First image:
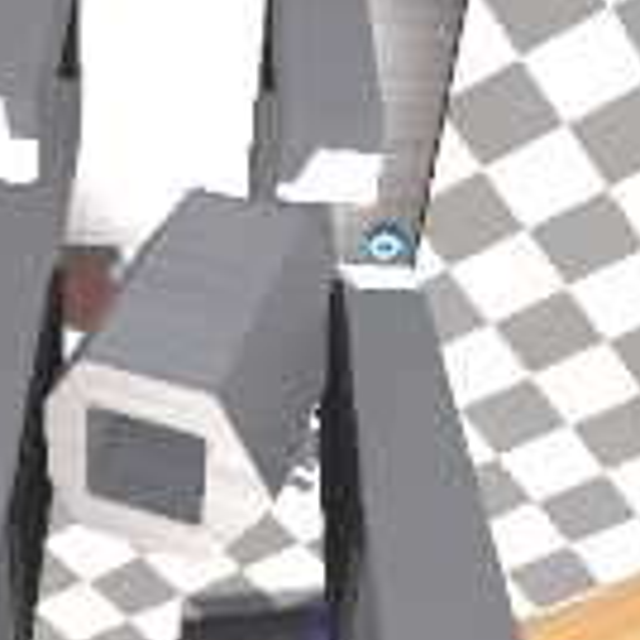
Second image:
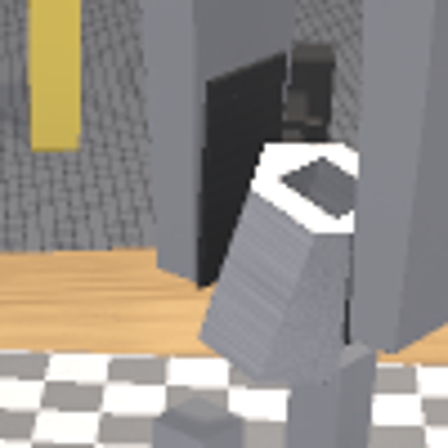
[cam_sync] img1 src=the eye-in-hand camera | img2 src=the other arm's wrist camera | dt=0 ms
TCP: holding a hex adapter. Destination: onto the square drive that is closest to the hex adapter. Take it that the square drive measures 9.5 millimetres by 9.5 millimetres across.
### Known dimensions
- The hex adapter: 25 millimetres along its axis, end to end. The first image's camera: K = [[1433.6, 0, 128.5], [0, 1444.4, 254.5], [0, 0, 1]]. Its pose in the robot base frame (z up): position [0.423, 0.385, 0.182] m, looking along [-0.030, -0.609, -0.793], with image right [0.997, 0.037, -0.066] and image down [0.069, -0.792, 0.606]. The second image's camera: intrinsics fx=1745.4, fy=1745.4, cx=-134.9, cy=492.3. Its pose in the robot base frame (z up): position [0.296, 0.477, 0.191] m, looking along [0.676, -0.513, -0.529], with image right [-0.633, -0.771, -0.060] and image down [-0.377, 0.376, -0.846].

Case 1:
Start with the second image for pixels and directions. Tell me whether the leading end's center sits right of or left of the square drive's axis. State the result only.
right
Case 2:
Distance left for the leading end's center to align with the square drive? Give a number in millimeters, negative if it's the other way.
+8.9
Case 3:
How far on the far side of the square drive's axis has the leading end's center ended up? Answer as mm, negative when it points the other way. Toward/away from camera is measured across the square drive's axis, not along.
-1.6
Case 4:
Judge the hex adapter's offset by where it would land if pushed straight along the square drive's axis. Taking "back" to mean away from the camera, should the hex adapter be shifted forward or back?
back
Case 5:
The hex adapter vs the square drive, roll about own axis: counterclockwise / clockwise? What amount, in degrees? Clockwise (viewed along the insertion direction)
counterclockwise, 2°
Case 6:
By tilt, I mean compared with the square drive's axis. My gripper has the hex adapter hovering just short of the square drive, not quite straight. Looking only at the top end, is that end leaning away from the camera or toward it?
Toward the camera.
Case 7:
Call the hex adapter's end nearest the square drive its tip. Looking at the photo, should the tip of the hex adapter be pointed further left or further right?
It should be pointed further right.
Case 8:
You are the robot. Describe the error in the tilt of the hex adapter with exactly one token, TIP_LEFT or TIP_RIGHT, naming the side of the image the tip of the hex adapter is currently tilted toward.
TIP_LEFT
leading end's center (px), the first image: [244, 280]
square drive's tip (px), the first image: [330, 160]
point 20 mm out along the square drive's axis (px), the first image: [341, 291]
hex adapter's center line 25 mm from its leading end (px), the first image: [145, 465]
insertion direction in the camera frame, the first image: [0.07, -0.61, 0.79]
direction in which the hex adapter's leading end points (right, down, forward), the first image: [0.37, -0.56, 0.75]
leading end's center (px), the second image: [269, 338]
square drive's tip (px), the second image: [199, 418]
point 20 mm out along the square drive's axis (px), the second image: [205, 290]
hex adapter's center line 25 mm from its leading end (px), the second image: [328, 188]
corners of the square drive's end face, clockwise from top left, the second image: [151, 418], [196, 395], [247, 418], [202, 442]
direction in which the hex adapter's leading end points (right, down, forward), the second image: [-0.13, 0.69, 0.71]
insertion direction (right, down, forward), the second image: [0.06, 0.85, 0.53]
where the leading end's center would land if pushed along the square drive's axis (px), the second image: [263, 427]
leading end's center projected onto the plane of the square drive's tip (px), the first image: [244, 192]
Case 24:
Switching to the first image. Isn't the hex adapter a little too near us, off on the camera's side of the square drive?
No
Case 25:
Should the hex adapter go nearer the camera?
Yes
